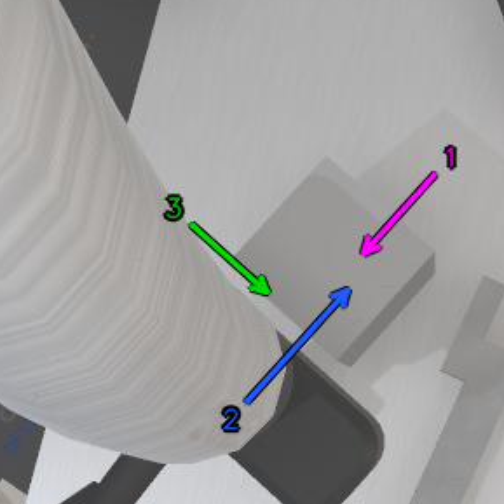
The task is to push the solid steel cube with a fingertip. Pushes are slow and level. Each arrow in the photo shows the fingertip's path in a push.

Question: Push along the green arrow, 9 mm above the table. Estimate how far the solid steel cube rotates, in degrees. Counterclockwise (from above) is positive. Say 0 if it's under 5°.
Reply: 33
